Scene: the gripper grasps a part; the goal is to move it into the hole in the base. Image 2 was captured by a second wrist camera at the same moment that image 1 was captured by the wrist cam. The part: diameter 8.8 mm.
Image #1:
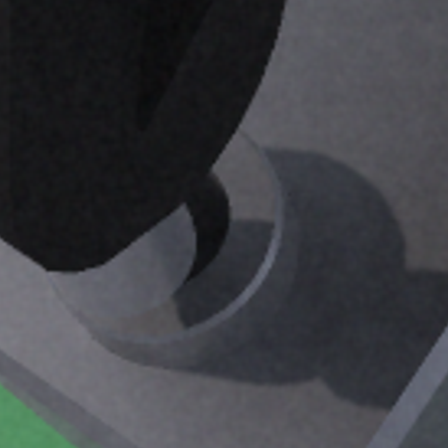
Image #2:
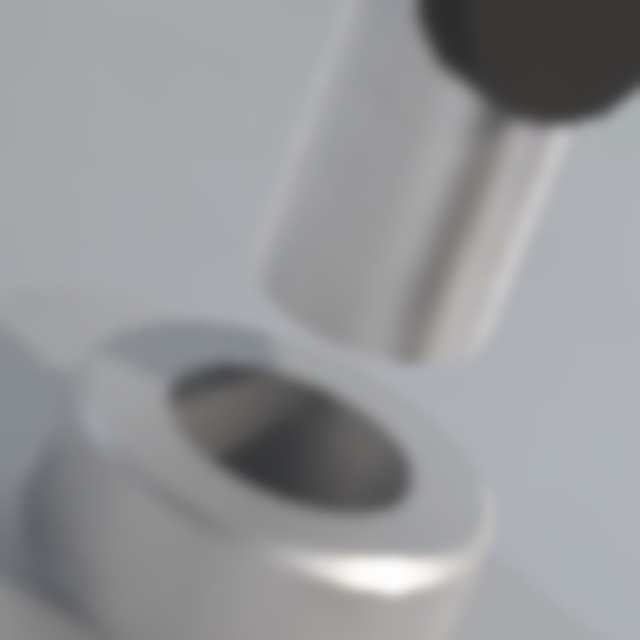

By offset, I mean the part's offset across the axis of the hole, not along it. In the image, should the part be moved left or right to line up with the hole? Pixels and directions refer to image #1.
Right
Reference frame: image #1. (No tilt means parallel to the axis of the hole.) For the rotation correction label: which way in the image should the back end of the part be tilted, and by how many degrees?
Left, 3°
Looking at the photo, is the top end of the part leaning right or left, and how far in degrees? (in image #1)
Right, 3°
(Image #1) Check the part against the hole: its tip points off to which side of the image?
Left
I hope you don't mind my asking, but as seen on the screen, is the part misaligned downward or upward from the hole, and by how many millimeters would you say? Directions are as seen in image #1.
Downward, 3.5 mm
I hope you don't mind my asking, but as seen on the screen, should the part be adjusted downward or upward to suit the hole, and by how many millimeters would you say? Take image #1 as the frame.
Upward, 3.5 mm
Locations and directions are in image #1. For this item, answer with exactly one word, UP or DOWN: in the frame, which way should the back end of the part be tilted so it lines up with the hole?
DOWN
